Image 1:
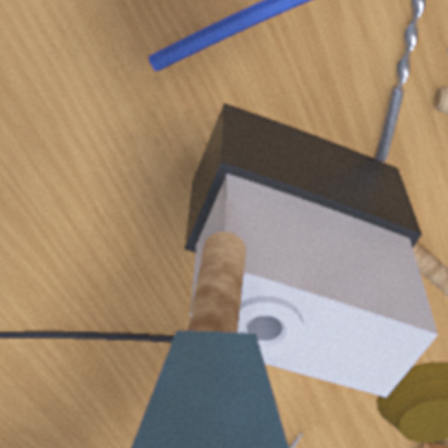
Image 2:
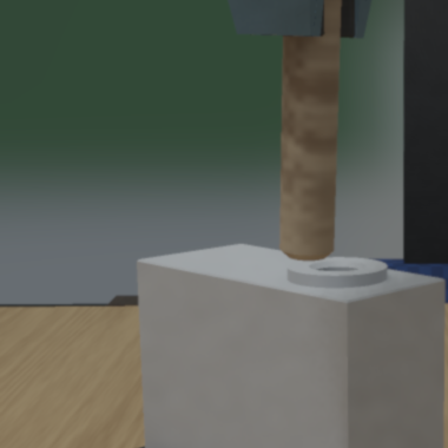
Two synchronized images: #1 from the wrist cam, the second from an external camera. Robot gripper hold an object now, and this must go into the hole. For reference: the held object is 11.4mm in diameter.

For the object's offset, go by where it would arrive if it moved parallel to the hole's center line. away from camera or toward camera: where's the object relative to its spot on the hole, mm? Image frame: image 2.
toward camera, 43 mm
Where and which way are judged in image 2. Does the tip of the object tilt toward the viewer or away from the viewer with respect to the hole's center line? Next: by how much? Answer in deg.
away, 4 degrees
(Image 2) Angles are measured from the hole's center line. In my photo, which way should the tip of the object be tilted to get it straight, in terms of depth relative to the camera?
Toward the camera
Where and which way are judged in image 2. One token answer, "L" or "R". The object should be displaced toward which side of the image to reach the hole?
R
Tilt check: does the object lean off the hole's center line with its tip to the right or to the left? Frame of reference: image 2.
left
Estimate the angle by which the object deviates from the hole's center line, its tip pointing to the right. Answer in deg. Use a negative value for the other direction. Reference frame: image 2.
-2
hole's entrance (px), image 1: (264, 331)
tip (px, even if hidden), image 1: (225, 246)
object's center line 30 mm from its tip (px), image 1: (214, 320)
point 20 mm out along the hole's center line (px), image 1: (265, 378)
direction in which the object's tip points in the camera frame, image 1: [0.12, -0.69, 0.72]
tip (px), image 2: (306, 256)
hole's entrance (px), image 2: (337, 266)
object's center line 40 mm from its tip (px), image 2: (311, 68)
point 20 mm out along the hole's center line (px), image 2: (336, 187)
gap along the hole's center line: 10 mm
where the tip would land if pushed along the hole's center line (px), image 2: (307, 303)
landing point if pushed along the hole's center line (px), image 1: (226, 223)
